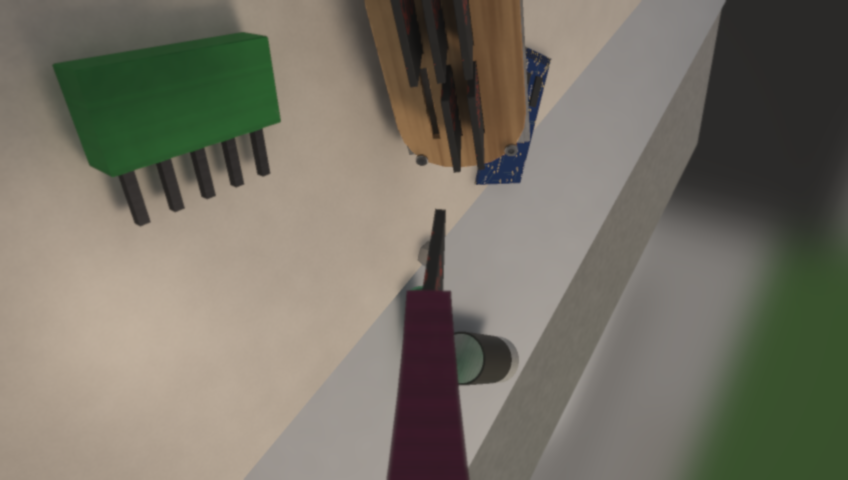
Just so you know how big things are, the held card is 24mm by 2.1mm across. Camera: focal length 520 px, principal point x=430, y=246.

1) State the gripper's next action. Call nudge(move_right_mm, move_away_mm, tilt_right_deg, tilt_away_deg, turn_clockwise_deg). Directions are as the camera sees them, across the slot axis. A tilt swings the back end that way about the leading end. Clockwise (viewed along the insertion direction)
nudge(-5.3, 7.9, 4, -1, -11)
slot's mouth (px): x=429, y=105
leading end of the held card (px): x=439, y=251
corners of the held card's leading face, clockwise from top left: x=435, y=207, x=446, y=208, x=443, y=288, x=434, y=287
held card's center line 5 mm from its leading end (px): x=437, y=269
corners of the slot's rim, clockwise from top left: x=418, y=69, x=426, y=68, x=440, y=138, x=432, y=139
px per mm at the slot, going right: 3.3
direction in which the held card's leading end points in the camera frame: [0.12, -0.73, 0.68]
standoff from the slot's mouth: 68.1 mm
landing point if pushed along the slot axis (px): x=449, y=83
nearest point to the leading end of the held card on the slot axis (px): x=412, y=273
